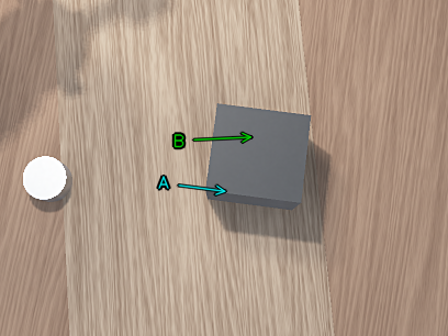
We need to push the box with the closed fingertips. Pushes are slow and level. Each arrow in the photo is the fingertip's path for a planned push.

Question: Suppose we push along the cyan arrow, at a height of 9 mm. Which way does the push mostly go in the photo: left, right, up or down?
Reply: right

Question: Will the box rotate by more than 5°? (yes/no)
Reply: yes
